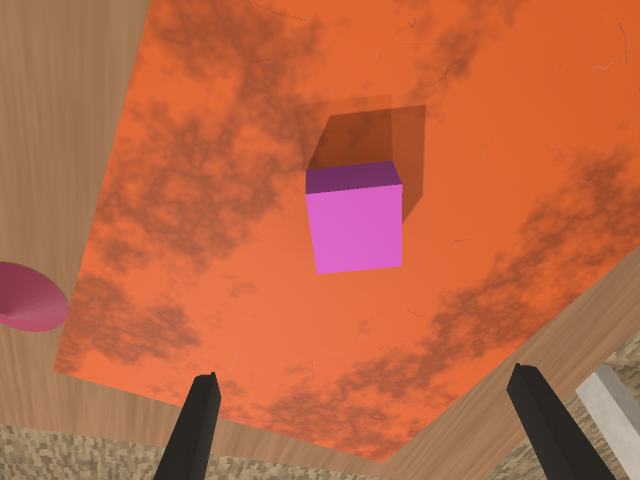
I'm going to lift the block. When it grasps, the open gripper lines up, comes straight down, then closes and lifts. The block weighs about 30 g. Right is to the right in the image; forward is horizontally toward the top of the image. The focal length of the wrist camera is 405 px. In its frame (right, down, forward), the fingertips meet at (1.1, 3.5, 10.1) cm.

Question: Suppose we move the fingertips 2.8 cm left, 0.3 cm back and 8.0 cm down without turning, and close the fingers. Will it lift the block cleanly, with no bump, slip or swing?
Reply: No
